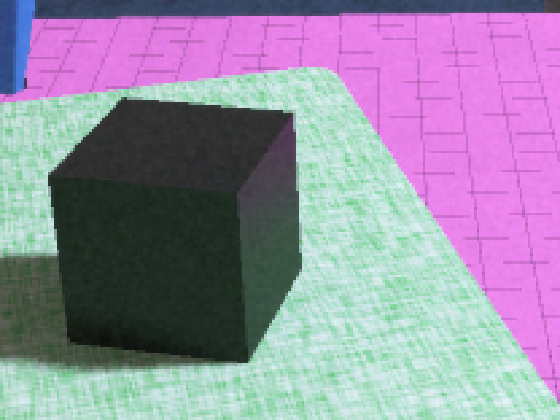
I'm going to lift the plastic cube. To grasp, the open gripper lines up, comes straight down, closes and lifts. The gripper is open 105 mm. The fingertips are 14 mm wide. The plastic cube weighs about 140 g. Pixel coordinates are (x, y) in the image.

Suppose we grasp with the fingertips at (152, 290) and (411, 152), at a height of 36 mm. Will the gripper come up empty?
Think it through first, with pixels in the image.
Way in: clear.
The fingers overlap it by 18 mm from their tips.
They meet a corner or a slope.
That's too steep for friction to hold.
Answer: Yes.
